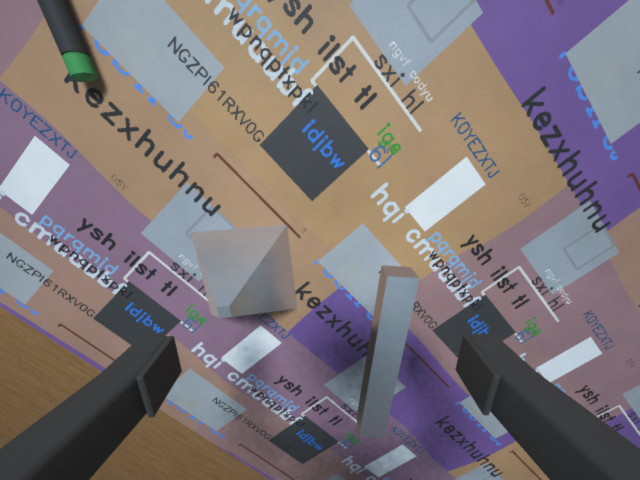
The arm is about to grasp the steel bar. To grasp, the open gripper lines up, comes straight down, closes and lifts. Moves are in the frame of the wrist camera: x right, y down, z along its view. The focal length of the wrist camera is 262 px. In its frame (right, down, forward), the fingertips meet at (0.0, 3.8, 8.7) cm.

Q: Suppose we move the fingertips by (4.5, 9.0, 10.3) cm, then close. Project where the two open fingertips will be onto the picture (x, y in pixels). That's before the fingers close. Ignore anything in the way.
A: (316, 415) and (445, 415)

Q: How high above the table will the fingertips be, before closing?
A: 0.4 cm

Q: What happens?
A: It's held firmly, and lifts cleanly.
